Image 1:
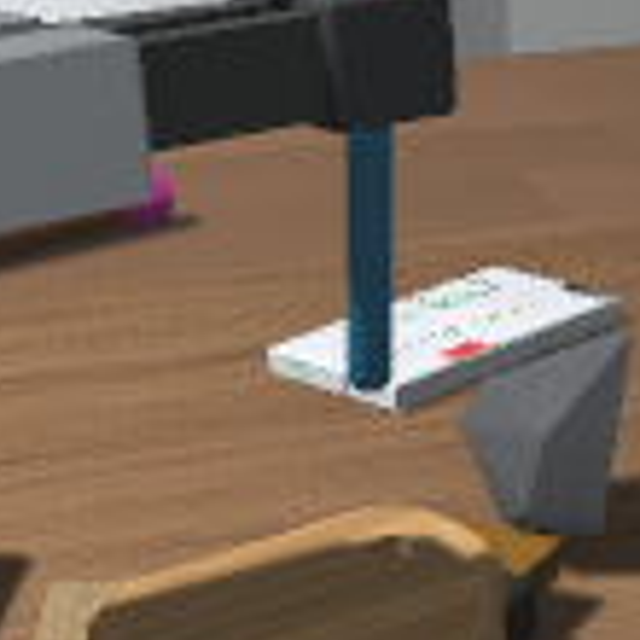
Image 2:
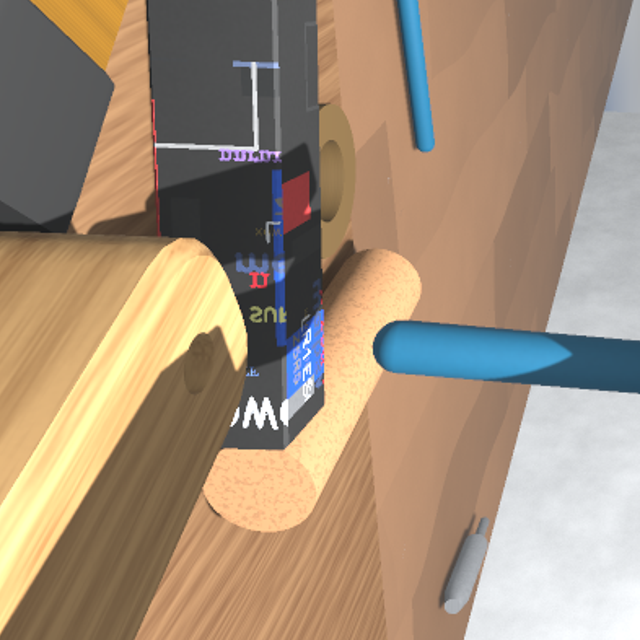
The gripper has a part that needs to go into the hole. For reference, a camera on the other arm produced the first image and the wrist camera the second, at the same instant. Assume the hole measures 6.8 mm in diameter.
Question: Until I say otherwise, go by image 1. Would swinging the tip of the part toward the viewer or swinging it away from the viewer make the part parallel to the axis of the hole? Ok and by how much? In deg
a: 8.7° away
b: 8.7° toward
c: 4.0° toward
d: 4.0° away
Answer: c
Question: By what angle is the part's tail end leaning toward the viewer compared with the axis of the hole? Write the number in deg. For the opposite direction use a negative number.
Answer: +4.0
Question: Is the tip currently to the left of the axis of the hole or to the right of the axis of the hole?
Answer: left
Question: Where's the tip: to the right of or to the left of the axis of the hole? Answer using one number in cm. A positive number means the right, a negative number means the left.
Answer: -0.21
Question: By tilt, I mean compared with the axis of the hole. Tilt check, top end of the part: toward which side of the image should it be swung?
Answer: Left
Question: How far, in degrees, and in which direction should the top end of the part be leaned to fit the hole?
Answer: 2.6° to the left
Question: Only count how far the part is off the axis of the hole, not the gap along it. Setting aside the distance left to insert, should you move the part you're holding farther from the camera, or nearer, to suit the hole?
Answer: Nearer
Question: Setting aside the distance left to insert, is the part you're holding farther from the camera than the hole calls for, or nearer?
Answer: Farther
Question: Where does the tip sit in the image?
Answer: (370, 391)
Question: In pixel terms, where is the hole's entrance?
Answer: (394, 545)
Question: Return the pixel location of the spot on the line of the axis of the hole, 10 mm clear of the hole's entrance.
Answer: (391, 473)
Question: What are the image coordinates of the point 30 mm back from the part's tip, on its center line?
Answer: (369, 163)
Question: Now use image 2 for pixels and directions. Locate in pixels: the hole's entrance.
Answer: (199, 363)
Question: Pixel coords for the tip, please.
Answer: (373, 344)
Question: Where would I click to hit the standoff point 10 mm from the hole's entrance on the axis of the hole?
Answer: (291, 366)
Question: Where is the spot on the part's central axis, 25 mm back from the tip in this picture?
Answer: (603, 364)
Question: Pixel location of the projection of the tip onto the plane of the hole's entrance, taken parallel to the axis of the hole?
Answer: (189, 337)
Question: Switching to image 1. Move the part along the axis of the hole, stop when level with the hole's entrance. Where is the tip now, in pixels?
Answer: (376, 534)
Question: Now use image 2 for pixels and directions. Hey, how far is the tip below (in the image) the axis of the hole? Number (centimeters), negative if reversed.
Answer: -0.27
